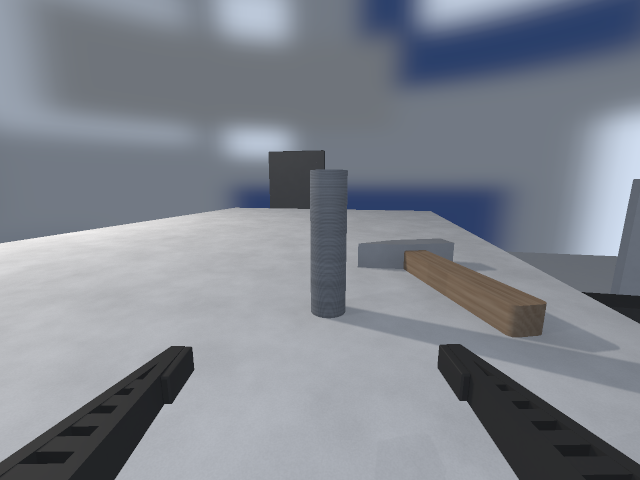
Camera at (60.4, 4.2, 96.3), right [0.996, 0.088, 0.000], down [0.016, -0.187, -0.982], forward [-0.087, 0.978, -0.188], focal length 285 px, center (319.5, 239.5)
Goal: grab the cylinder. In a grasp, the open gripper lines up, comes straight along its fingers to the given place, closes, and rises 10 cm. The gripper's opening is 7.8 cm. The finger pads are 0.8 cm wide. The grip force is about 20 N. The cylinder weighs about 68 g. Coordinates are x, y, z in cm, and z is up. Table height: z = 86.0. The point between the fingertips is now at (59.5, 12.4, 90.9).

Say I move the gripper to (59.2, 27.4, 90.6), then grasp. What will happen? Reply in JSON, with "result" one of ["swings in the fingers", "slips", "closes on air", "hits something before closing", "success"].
{"result": "success"}

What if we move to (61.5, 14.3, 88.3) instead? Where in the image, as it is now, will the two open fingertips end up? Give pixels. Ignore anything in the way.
(270, 392) and (467, 390)

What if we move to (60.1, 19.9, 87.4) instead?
(272, 337) and (403, 336)

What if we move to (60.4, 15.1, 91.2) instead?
(248, 313) and (439, 312)

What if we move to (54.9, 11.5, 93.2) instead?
(11, 296) and (287, 295)
